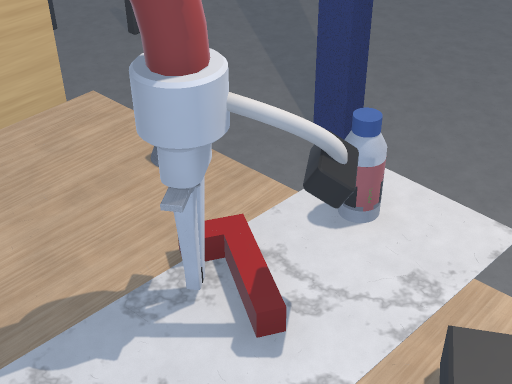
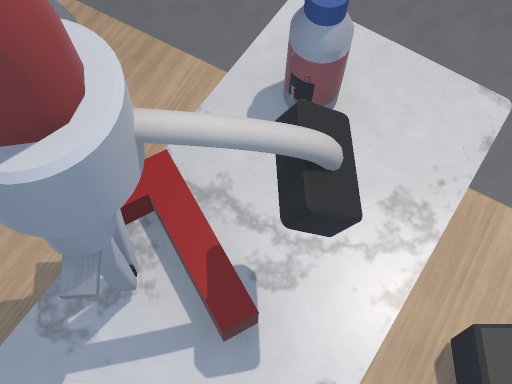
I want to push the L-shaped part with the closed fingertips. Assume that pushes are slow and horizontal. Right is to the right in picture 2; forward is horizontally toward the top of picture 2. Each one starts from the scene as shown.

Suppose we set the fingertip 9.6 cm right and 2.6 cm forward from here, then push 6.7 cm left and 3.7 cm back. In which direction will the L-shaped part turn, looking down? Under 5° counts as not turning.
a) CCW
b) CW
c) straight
b

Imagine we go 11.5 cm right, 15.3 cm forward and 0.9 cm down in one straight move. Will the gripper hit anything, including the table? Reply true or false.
true

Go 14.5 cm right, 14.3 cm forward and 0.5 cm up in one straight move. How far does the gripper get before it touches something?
About 2.8 cm

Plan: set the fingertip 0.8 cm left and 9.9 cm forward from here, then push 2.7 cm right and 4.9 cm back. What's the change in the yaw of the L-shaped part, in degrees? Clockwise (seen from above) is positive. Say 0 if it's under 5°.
0

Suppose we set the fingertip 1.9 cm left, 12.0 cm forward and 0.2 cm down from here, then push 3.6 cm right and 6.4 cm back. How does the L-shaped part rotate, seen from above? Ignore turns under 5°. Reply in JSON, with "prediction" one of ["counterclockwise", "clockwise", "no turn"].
{"prediction": "no turn"}
